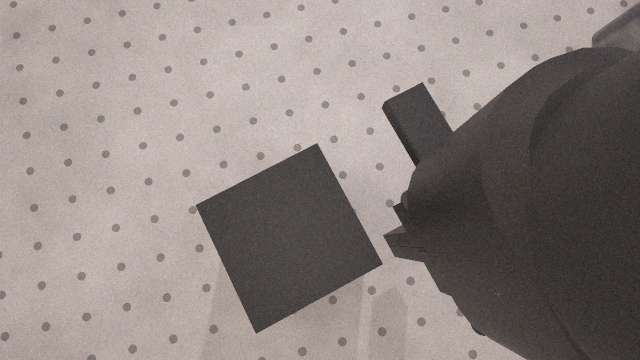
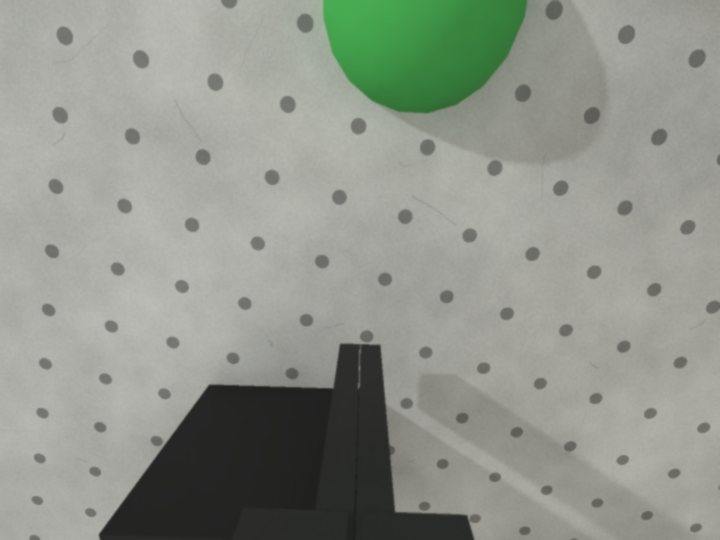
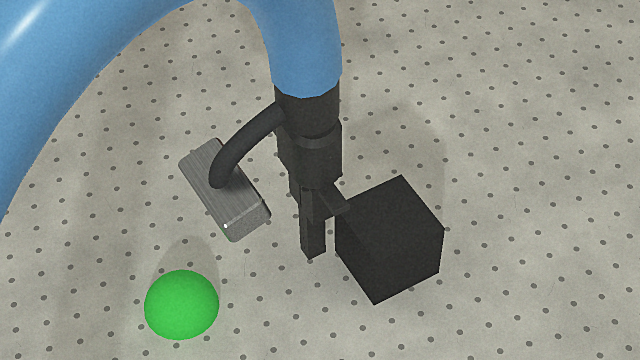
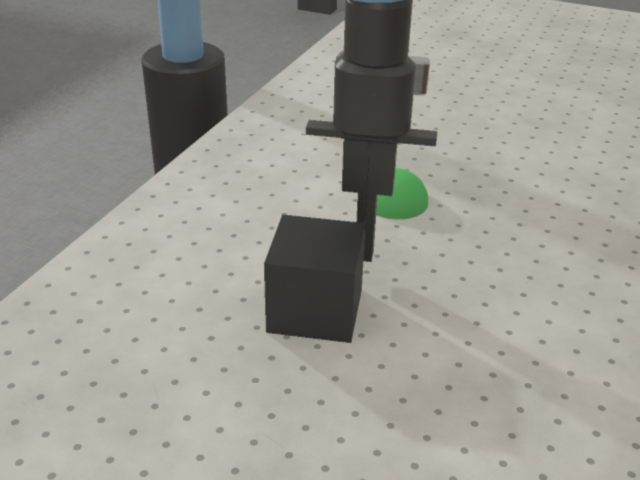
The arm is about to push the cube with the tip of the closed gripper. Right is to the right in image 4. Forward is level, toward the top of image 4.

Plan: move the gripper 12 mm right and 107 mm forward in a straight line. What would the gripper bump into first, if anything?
The dome
